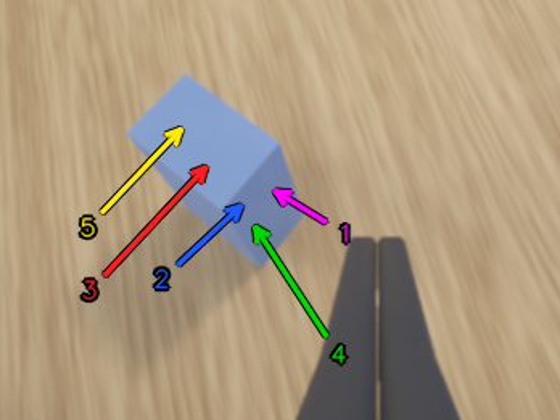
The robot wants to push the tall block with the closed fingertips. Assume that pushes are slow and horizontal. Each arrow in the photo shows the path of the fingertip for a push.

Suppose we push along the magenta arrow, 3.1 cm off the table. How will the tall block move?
It slides, and turns counterclockwise by about 10° (seen from above).
